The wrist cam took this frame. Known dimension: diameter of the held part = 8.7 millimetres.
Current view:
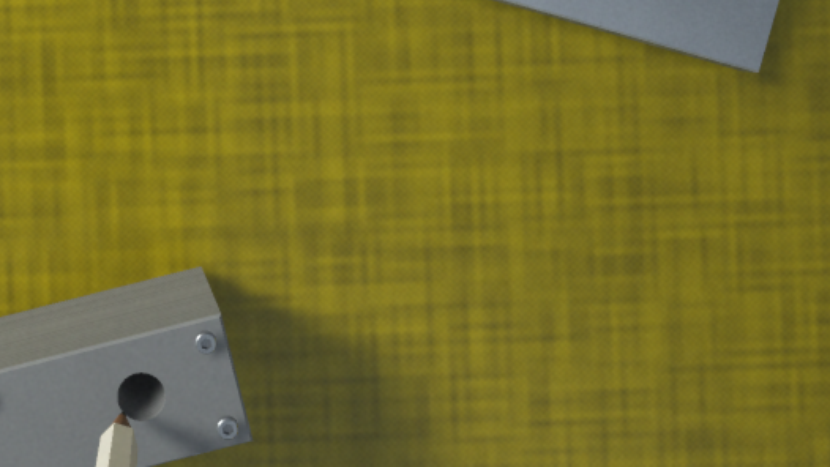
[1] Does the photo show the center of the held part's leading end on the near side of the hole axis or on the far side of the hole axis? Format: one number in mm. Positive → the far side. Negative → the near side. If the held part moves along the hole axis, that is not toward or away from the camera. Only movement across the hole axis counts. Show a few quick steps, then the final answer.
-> Leading end at (122, 413), hole at (141, 396)
Gap along the axis ≈ 2.4 mm
Pushed straight in, it lands at (122, 408)
Its miss has a component of 9.3 px to the far side
Scale that way ≈ 4.02 px/mm
Offset = 9.3 / 4.02 = 2.3 mm
Answer: 2.3
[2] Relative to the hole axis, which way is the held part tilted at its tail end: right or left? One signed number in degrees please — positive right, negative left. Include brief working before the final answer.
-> Leading end at (122, 413)
20 mm back along its center line: (117, 455)
If it were straight, that would be at (126, 459)
The difference has a component of 7.7 px left
At about 4.54 px/mm, that's 7.7 / 4.54 = 1.7 mm
Its tail end leans asin(1.7 / 20) = 5° that way, so its leading end points right
Answer: -5
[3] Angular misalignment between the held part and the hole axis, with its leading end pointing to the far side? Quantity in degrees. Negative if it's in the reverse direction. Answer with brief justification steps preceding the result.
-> Leading end at (122, 413)
20 mm back along its center line: (117, 455)
If it were straight, that would be at (126, 459)
The difference has a component of 5.4 px to the near side
At about 4.54 px/mm, that's 5.4 / 4.54 = 1.2 mm
Its tail end leans asin(1.2 / 20) = 3° that way, so its leading end points to the far side
Answer: 3
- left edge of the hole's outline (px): (117, 399)
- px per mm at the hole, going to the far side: 4.0
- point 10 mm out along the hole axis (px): (143, 417)
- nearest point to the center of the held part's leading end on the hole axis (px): (141, 401)
